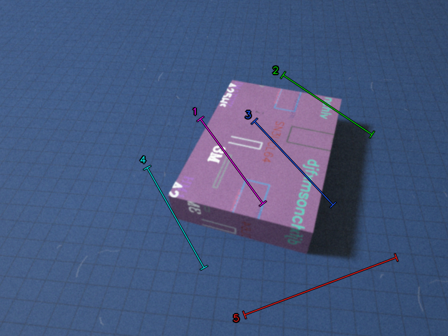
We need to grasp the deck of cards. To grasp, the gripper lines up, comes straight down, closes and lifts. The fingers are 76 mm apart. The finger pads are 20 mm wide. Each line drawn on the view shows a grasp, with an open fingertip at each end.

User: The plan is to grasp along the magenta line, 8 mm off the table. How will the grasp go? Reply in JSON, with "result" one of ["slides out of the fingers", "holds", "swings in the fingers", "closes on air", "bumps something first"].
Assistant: {"result": "bumps something first"}
